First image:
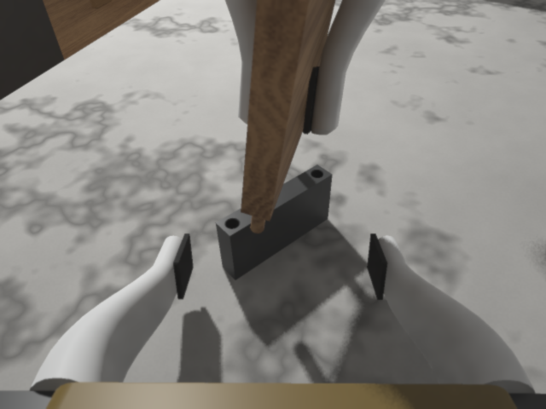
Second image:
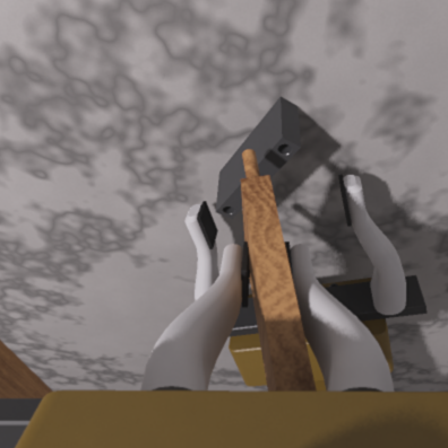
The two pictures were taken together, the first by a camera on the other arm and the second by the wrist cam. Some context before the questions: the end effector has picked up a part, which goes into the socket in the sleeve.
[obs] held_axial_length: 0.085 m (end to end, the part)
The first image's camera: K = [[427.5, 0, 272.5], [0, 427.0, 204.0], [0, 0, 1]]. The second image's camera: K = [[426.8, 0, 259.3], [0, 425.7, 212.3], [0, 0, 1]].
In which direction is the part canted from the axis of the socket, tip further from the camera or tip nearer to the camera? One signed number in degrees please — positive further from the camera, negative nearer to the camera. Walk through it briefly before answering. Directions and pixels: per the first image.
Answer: If it were straight, the part would be seen about 50° from end-on
It's seen about 39° from end-on
Its back end leans 50 - 39 = 11° nearer to the camera, so its tip points further from the camera
So: 11

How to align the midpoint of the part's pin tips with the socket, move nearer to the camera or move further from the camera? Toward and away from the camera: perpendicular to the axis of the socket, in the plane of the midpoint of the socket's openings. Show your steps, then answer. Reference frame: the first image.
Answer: The first image: tip at (274, 184), socket at (277, 197)
The second image: tip at (249, 186), socket at (254, 182)
Let g be the gap along the axis, d the offset away from the first image's camera, and s the offset to the right in the first image
s ≈ -1.1 mm
In the first image it looks 4.8 mm out along the axis: 0.74 g + 0.67 d = 4.8
In the second image it looks 1.7 mm out along the axis: 0.72 g - 0.66 d - 0.22 s = 1.7
Solving: g = 4.3 mm, d = 2.4 mm
So: Nearer

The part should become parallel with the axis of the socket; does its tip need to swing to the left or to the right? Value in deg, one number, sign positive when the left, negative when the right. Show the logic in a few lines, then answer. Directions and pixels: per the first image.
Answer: Tip at (274, 184)
50 mm back along its center line: (293, 71)
If it were straight, that would be at (271, 53)
The difference has a component of 21.1 px to the right
At about 3.51 px/mm, that's 21.1 / 3.51 = 6.0 mm
Its back end leans asin(6.0 / 50) = 7° that way, so its tip points to the left
So: -7

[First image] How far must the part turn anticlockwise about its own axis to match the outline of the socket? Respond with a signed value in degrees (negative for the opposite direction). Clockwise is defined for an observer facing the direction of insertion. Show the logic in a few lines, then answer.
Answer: Across its tip, its midline runs from (268, 182) to (280, 185)
Matched to the socket, that would run from (270, 180) to (278, 188)
So it's rolled about 34° anticlockwise
So: -34

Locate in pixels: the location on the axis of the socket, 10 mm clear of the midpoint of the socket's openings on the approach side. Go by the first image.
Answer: (277, 176)

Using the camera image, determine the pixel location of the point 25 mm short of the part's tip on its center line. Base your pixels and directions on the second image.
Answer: (260, 242)

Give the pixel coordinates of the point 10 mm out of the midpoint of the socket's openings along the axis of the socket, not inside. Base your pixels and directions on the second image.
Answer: (254, 201)

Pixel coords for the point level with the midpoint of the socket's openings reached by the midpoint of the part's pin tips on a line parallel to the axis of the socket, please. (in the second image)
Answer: (250, 179)

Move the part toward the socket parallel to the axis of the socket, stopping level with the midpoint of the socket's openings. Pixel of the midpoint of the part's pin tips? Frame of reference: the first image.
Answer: (274, 192)
